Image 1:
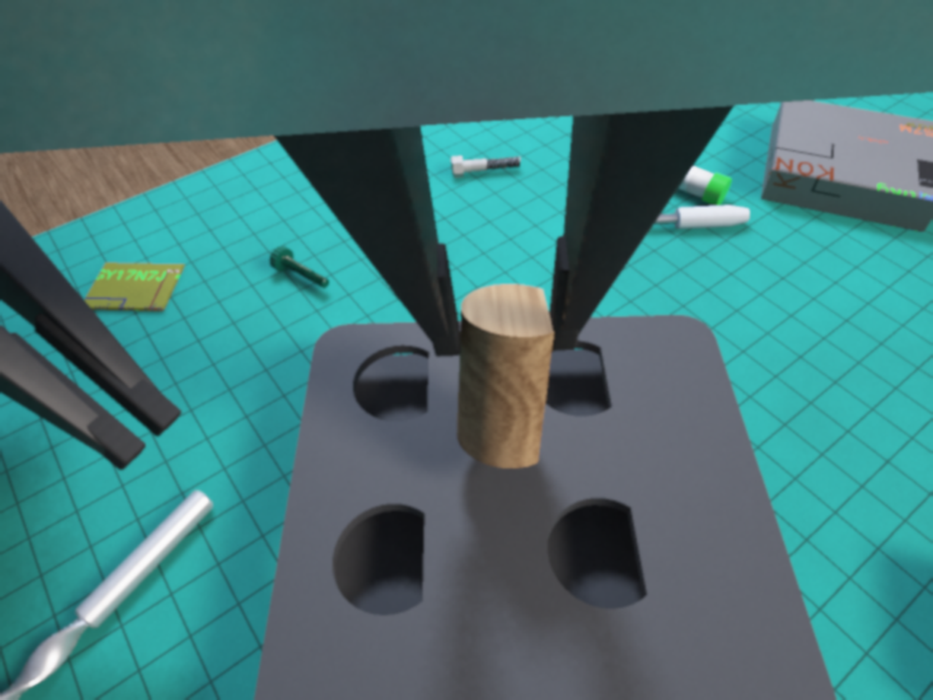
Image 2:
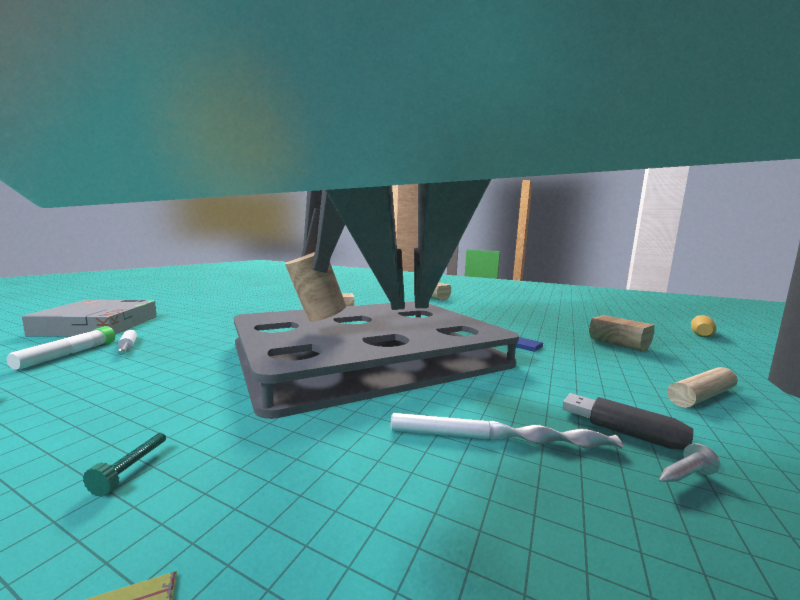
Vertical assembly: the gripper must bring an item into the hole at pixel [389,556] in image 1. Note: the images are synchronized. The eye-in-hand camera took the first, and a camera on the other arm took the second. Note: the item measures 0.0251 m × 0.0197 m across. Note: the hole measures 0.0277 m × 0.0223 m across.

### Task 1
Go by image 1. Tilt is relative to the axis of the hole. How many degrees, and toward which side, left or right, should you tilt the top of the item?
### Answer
5 degrees, left
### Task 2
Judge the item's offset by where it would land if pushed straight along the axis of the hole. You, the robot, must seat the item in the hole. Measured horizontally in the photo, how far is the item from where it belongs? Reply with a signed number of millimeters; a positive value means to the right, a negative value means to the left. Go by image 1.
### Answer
+32 mm
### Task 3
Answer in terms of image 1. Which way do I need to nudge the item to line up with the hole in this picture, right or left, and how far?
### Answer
Left, 32 mm
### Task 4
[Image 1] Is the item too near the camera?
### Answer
No
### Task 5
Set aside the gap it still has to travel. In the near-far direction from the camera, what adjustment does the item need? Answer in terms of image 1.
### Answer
Move it nearer the camera.
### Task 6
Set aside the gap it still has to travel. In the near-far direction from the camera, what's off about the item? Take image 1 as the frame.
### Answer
It's too far from the camera.
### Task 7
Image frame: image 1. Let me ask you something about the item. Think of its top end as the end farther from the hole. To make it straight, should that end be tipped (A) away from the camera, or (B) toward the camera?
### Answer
B
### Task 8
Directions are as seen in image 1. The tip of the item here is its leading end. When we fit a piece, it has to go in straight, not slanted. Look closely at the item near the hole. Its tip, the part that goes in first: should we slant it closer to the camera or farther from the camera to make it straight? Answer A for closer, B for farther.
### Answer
B
